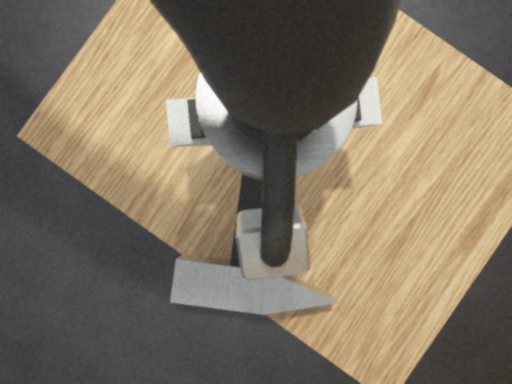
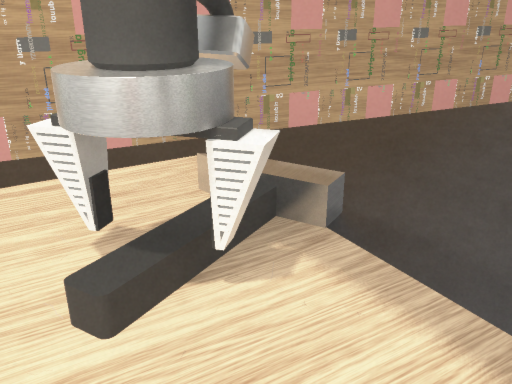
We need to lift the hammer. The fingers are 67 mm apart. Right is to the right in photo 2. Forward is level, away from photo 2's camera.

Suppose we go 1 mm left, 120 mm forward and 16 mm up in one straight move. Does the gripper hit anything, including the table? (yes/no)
no
